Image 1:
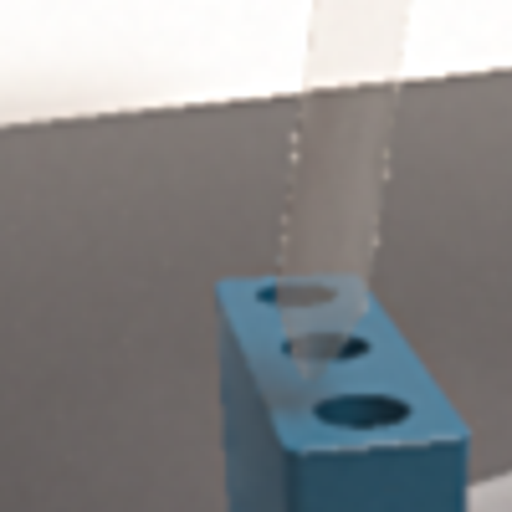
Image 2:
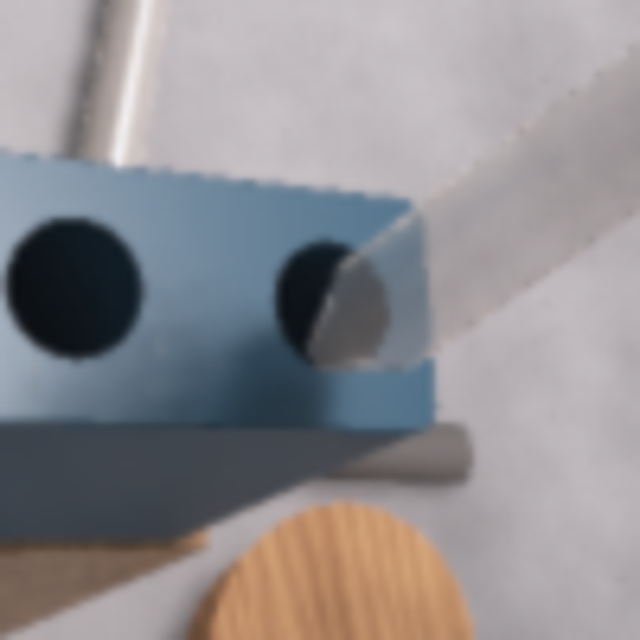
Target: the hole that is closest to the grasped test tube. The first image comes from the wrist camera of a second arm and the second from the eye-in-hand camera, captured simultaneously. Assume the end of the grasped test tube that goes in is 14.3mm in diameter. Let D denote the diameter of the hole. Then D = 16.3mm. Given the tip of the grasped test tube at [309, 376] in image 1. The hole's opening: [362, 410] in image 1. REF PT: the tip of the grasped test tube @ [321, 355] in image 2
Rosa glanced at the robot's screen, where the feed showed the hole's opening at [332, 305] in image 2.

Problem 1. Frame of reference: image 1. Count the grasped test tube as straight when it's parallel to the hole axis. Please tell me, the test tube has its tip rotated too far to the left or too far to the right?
Too far to the left.
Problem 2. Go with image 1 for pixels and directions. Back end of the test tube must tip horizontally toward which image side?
Left
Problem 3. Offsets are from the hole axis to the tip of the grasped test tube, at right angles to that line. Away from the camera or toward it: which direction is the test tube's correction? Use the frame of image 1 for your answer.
Toward the camera.
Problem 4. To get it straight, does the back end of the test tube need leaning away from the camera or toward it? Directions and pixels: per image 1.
Away from the camera
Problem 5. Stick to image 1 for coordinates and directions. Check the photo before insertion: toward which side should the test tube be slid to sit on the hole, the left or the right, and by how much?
The right, 8 mm
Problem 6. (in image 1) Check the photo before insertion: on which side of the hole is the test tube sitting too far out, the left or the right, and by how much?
The left, 8 mm
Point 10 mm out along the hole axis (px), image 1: [361, 352]
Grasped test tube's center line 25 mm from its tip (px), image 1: [330, 228]
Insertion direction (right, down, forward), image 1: [-0.03, 0.90, 0.44]
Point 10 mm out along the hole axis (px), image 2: [376, 281]
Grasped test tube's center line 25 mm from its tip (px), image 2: [450, 262]
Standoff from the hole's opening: 5 mm
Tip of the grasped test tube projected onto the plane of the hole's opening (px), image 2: [300, 366]
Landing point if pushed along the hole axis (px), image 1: [310, 404]
